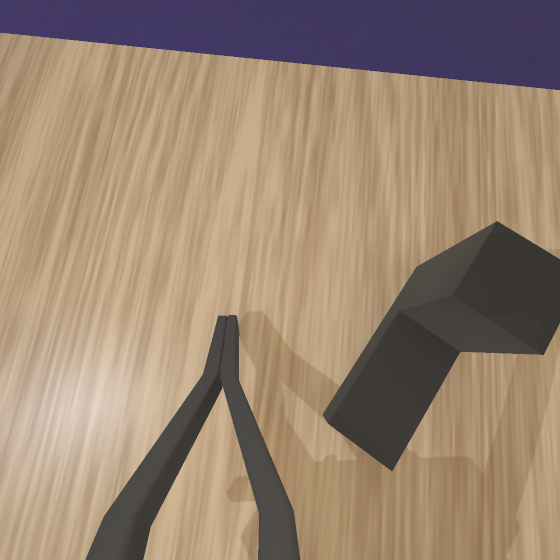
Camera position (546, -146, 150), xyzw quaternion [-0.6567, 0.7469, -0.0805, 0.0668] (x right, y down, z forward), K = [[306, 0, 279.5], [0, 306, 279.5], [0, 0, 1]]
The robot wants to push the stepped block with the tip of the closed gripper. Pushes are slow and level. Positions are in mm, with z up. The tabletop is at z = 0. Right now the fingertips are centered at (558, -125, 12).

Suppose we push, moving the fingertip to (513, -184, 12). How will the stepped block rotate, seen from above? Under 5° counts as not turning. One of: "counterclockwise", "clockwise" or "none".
counterclockwise
